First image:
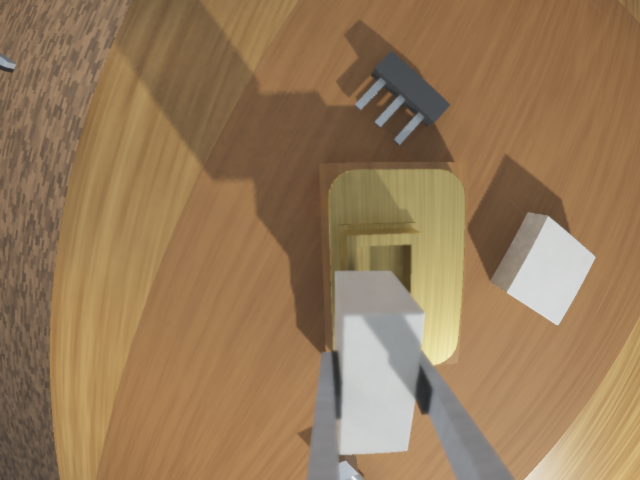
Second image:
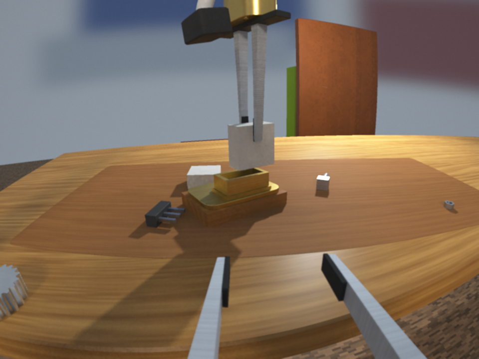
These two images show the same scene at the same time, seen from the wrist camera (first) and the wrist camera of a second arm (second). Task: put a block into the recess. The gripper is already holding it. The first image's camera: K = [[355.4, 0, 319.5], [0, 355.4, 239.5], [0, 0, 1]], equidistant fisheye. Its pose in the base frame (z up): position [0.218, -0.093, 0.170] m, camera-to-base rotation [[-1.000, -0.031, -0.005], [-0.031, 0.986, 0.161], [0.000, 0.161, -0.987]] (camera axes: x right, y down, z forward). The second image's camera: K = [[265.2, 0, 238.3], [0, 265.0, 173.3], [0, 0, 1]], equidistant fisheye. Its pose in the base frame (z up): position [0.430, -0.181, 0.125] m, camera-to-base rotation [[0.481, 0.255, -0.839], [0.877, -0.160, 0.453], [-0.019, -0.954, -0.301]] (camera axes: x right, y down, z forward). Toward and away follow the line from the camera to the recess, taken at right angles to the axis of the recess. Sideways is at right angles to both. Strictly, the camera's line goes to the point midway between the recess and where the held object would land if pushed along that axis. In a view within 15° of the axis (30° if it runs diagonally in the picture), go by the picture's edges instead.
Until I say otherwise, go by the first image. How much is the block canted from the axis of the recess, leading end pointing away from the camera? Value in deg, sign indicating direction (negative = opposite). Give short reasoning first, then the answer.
Leading end at (361,328)
30 mm back along its center line: (372,367)
If it were straight, that would be at (372,368)
The difference has a component of 1.2 px closer to the camera
At about 2.89 px/mm, that's 1.2 / 2.89 = 0.4 mm
Its rear end leans asin(0.4 / 30) = 1° that way, so its leading end points farther from the camera
So: +1
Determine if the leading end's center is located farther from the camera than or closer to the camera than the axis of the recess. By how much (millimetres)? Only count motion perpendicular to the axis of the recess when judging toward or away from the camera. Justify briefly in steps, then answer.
The first image: leading end at (361,328), recess at (385,301)
The second image: leading end at (252,165), recess at (241,173)
Let g be the gap along the axis, d the offset away from the first image's camera, and s the offset to the right in the first image
s ≈ -12.2 mm
In the first image it looks 4.7 mm out along the axis: 0.37 g + 0.92 d + 0.11 s = 4.7
In the second image it looks 8.2 mm out along the axis: 0.95 g + 0.24 d + 0.18 s = 8.2
Solving: g = 10.3 mm, d = 2.4 mm
So: Farther, 2.4 mm
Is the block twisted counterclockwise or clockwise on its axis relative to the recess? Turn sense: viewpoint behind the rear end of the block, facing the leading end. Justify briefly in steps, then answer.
Across its leading end, its midline runs from (335,328) to (386,327)
Matched to the recess, that would run from (335,329) to (386,326)
So it's rolled about 2° clockwise
So: Clockwise
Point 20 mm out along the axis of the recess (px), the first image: (395,320)
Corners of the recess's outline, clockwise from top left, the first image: (358,246), (411,244), (408,349), (359,353)
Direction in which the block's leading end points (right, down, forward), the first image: [0.00, -0.15, 0.99]
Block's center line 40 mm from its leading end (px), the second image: (251,127)
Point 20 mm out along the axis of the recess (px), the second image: (241,155)
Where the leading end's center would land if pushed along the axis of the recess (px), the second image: (252,174)
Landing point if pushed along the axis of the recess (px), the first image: (358,318)
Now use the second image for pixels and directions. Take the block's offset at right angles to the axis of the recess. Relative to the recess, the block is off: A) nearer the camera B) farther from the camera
A
